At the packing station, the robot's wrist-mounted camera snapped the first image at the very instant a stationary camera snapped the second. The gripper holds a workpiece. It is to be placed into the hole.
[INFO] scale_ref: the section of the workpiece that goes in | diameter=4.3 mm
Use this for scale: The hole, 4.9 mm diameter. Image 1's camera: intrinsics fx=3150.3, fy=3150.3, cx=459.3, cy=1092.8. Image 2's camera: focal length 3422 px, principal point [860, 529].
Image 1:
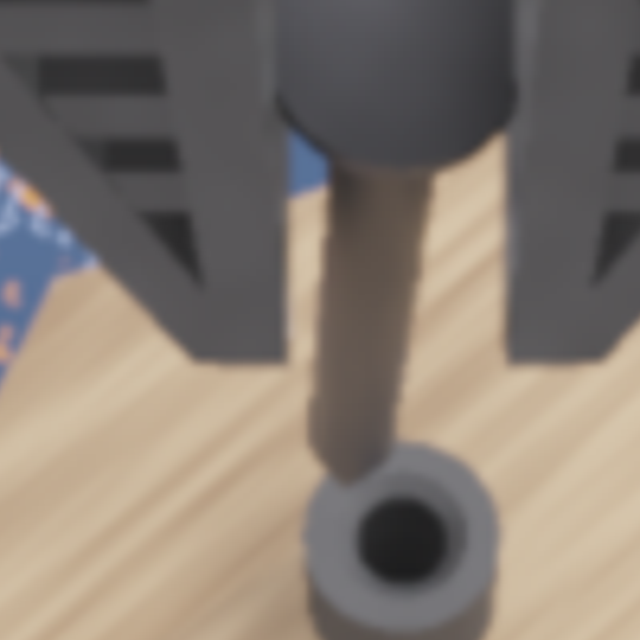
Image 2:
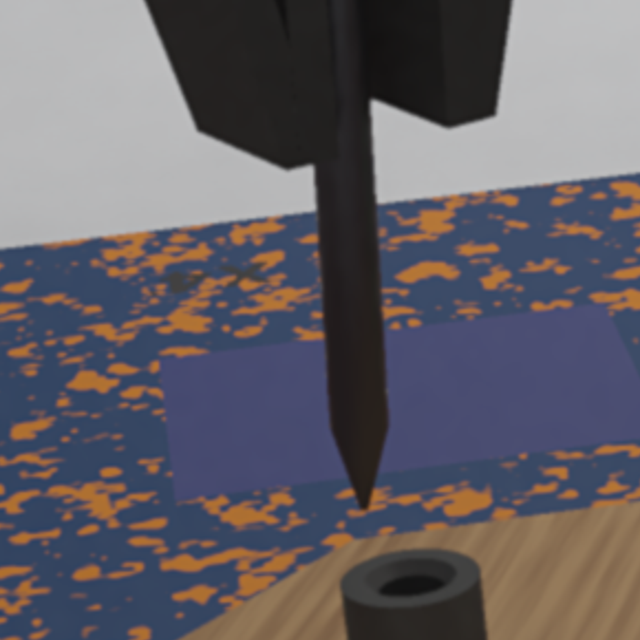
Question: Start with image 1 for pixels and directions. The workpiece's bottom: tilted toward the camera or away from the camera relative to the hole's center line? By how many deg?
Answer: away, 0.2°
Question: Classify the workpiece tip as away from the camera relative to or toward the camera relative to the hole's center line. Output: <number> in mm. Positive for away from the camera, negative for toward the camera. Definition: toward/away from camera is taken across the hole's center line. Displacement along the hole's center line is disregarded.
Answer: 0.6
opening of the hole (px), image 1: [401, 534]
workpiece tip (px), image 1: [345, 482]
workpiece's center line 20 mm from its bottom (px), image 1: [364, 319]
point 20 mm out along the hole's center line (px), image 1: [401, 384]
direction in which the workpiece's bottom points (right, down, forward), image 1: [-0.08, 0.16, 0.98]
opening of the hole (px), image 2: [410, 577]
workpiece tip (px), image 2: [364, 509]
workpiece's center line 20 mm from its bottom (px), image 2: [348, 242]
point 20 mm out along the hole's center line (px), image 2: [380, 319]
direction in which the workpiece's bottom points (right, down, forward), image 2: [0.00, 0.93, 0.37]
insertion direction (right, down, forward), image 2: [0.05, 0.91, 0.41]
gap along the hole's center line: 6.1 mm
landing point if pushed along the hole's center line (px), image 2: [373, 586]
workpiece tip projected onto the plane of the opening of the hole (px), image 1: [347, 525]
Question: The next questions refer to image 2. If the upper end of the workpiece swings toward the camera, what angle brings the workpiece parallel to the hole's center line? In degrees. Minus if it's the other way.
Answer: 1.5
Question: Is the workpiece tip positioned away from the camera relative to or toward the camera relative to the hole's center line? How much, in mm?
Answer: toward, 0.8 mm
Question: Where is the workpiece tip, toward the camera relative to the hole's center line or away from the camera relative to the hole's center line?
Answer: toward
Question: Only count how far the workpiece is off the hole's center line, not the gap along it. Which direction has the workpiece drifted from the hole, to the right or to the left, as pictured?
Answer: It has drifted to the left.
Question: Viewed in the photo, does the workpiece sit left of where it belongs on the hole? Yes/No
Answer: Yes
